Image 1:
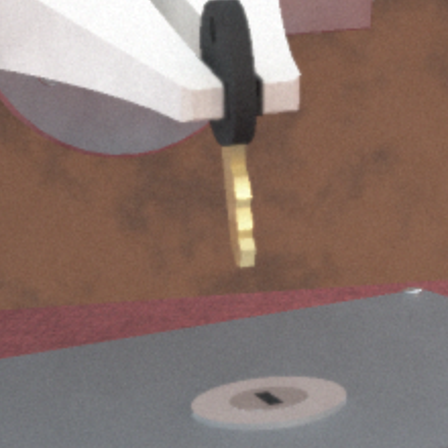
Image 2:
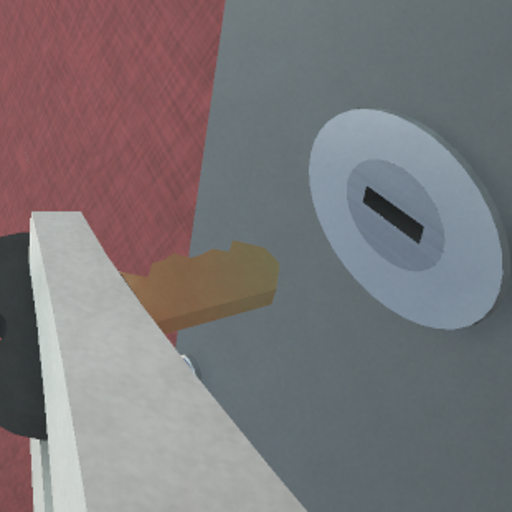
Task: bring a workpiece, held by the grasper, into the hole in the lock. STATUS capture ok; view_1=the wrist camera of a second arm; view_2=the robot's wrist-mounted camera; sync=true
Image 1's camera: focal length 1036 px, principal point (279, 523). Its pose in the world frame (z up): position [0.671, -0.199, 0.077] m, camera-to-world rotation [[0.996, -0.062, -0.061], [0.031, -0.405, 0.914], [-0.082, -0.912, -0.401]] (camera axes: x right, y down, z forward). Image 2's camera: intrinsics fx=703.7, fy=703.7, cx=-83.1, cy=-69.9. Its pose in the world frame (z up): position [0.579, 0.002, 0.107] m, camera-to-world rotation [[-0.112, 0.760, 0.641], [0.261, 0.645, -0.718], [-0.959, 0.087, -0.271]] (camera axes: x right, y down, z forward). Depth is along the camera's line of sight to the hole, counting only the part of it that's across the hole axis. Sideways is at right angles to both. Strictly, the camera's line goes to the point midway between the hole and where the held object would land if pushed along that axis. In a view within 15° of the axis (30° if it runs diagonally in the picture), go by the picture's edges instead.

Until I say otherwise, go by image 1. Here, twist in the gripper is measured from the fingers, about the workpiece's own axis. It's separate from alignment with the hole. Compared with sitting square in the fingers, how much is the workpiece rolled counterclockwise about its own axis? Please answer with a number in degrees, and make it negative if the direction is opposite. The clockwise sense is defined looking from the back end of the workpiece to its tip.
-5.1
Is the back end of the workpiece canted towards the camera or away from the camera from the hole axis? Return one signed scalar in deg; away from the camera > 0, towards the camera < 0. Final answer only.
0.0
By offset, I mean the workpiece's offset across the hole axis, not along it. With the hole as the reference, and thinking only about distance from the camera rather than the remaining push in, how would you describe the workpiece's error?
Further from the camera than the target
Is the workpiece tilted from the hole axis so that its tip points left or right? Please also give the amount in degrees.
0.0°
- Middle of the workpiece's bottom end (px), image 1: (245, 265)
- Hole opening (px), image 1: (268, 398)
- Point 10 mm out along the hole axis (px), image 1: (263, 342)
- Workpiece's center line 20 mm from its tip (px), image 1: (233, 139)
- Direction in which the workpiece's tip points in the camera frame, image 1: [0.08, 0.91, 0.40]
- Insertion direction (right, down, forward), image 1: [0.08, 0.91, 0.40]
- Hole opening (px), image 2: (392, 213)
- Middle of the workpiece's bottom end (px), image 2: (270, 263)
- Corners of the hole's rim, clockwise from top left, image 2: (366, 185), (424, 226), (419, 244), (362, 202)
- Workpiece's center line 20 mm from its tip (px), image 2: (122, 301)
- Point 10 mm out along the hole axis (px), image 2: (331, 229)
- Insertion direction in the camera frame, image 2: [0.96, -0.09, 0.27]
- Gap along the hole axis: 22.7 mm
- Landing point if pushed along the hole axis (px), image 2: (416, 224)
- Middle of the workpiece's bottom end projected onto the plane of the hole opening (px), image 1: (257, 394)
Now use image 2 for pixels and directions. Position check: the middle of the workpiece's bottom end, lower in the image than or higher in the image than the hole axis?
Lower
